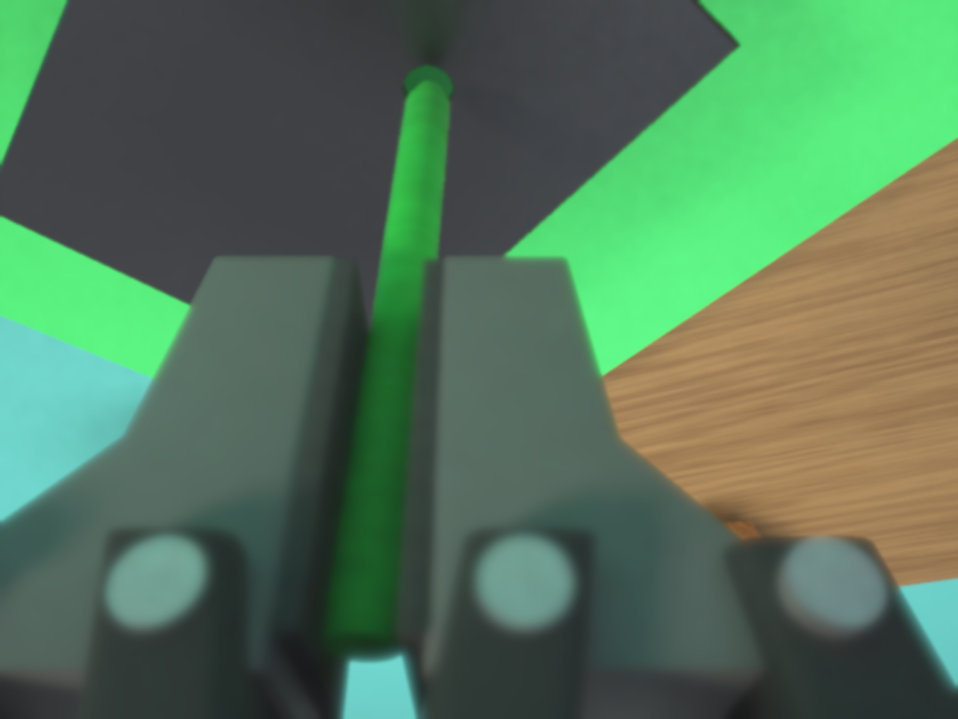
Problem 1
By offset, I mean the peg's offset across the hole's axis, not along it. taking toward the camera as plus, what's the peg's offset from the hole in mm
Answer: +1.8 mm
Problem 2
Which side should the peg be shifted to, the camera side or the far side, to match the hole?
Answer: The far side, 1.8 mm.
